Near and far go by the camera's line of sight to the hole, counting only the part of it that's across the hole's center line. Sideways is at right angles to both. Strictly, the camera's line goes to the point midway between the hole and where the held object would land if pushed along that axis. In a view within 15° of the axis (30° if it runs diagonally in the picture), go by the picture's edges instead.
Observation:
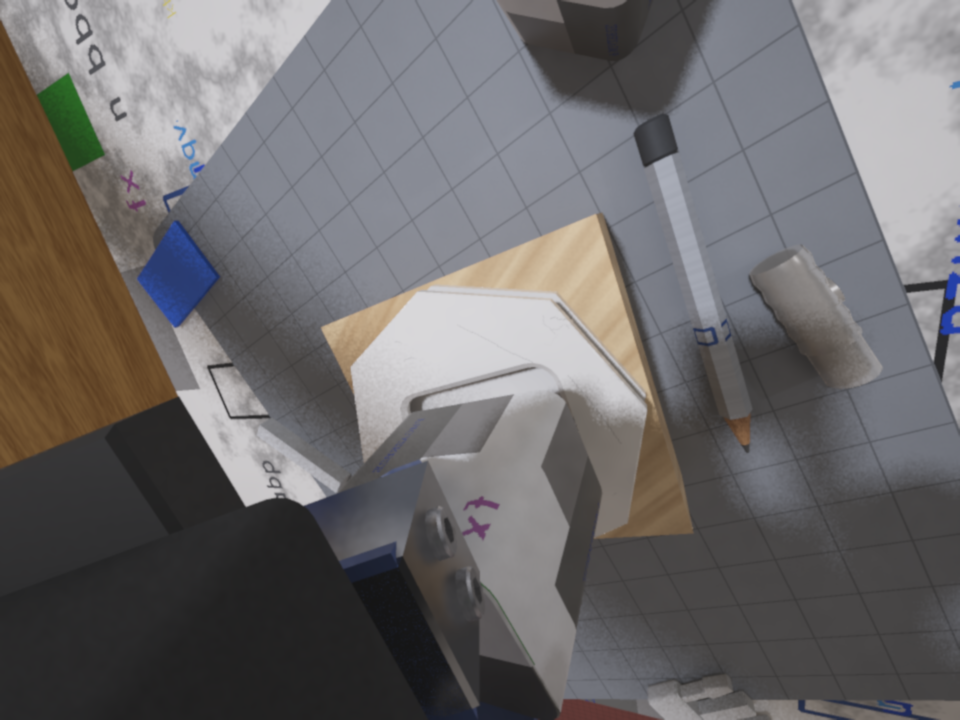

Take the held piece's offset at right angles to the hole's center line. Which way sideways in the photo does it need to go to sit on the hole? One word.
left

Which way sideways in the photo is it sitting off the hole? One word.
right

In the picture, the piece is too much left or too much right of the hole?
Too much right

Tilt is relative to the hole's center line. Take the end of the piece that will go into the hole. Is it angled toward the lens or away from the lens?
Toward the lens

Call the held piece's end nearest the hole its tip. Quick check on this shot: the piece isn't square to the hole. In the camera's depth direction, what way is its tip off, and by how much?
Toward the camera, 9°

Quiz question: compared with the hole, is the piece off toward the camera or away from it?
Toward it

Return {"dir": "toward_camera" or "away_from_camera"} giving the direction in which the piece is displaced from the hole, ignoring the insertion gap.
{"dir": "toward_camera"}
